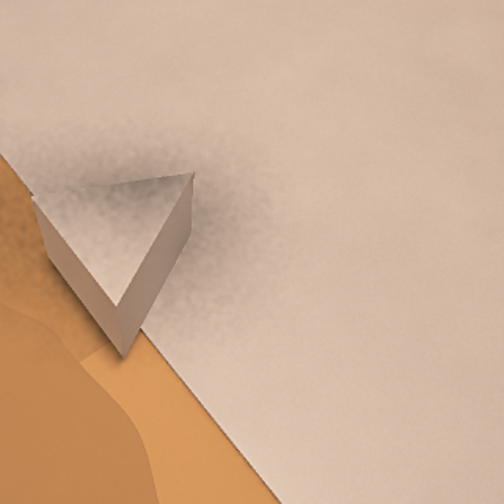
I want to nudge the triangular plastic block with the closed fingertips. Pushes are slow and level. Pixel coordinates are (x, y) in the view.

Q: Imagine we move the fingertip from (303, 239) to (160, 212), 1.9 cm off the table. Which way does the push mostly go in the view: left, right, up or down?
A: left

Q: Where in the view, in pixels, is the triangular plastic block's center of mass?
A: (118, 252)

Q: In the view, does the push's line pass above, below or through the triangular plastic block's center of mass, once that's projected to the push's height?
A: Above it

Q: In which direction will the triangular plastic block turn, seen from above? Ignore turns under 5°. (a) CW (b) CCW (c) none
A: b
